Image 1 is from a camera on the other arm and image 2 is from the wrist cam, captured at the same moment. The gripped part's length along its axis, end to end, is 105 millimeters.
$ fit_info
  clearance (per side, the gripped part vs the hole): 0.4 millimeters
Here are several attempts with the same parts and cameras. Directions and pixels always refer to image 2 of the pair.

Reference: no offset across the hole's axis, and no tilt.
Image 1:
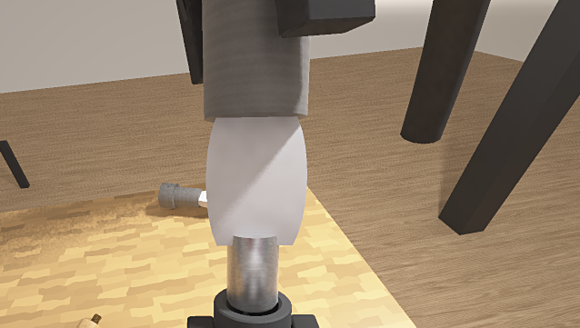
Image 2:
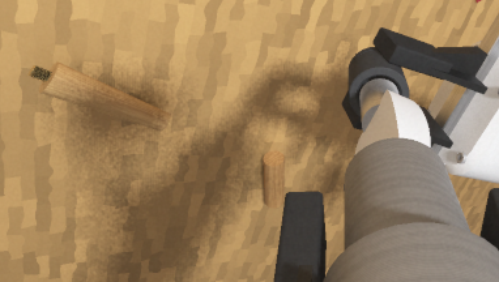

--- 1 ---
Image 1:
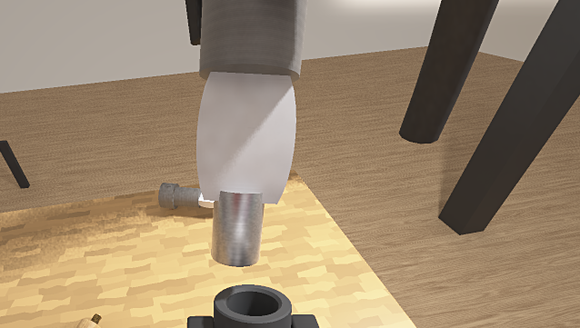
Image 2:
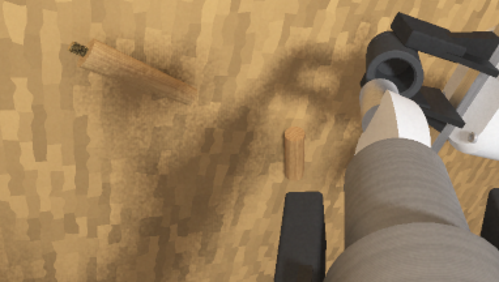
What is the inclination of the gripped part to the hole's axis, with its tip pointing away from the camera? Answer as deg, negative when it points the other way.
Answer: 2
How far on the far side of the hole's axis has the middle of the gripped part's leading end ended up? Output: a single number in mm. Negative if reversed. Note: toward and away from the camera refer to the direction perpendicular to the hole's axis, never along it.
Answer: 1.4
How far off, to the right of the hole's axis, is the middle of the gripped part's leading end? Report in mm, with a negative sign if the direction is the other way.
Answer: -6.6
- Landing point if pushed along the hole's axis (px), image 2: (378, 82)
